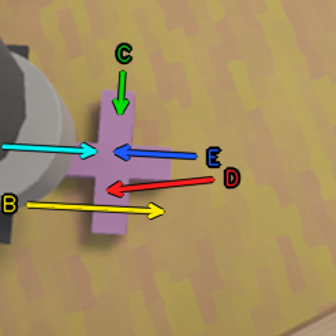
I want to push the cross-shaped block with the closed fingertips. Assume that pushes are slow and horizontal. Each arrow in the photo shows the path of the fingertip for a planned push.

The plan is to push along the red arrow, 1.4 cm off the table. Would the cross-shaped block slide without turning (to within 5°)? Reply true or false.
false
